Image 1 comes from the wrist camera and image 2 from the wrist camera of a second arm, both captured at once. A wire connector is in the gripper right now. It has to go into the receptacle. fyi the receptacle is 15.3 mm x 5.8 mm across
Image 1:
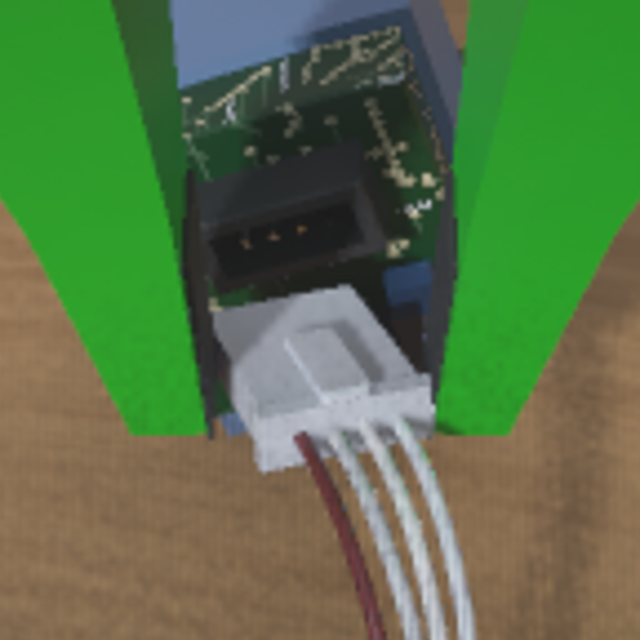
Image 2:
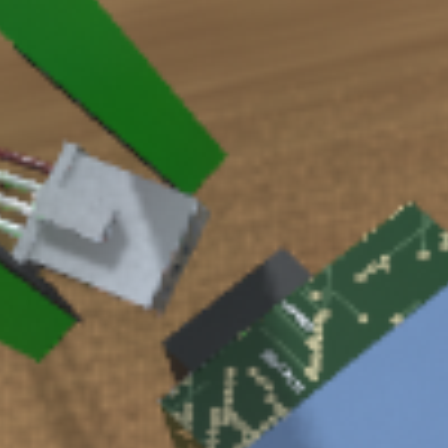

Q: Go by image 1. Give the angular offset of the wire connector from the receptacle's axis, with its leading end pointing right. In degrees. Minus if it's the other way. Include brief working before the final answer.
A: Leading end at (277, 320)
20 mm back along its center line: (346, 424)
If it were straight, that would be at (274, 451)
The difference has a component of 72.0 px right
At about 11.14 px/mm, that's 72.0 / 11.14 = 6.5 mm
Its tail end leans asin(6.5 / 20) = 19° that way, so its leading end points left
So: -19
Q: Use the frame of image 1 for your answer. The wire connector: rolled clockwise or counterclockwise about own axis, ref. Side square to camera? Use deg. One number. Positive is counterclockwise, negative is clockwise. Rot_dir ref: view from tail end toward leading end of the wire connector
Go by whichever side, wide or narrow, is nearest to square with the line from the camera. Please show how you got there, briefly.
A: Across its leading end, its midline runs from (204, 335) to (348, 306)
Square to the camera, that would run from (213, 359) to (341, 281)
So it's rolled about 25° clockwise
So: -25
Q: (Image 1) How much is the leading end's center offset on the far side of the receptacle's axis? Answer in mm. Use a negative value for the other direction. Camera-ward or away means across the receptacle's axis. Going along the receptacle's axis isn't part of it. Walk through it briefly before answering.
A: Image 1: leading end at (277, 320), receptacle at (287, 240)
Image 2: leading end at (181, 259), receptacle at (226, 313)
Let g be the gap along the axis, d the offset away from image 1's camera, and s the offset to the right in image 1
s ≈ -0.8 mm
In image 1 it looks 8.3 mm out along the axis: 0.57 g + 0.82 d = 8.3
In image 2 it looks 8.9 mm out along the axis: 0.88 g - 0.47 d - 0.04 s = 8.9
Solving: g = 11.3 mm, d = 2.3 mm
So: 2.3
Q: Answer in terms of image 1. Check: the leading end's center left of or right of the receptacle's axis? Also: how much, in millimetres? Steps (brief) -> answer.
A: Leading end at (277, 320), receptacle at (287, 240)
Gap along the axis ≈ 11.2 mm
Pushed straight in, it lands at (279, 257)
Its miss has a component of 7.7 px left
Scale that way ≈ 9.7 px/mm
Offset = 7.7 / 9.7 = 0.8 mm
So: 0.8 mm left
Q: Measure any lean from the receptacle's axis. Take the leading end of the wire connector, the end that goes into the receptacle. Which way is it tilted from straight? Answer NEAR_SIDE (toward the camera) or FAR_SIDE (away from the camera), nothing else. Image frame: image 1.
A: FAR_SIDE
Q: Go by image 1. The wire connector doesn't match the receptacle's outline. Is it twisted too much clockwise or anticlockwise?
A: clockwise
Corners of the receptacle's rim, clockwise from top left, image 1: (207, 240), (349, 200), (366, 242), (228, 280)
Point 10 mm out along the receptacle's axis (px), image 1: (286, 295)
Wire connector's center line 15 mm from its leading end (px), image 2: (82, 219)
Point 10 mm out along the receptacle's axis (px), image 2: (175, 264)
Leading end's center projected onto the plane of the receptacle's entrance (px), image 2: (237, 313)
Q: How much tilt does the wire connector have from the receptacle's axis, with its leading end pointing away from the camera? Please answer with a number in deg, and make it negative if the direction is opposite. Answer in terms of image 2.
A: 6
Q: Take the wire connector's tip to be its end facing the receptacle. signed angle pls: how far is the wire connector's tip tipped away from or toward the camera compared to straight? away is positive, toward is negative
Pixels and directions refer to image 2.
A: +6°
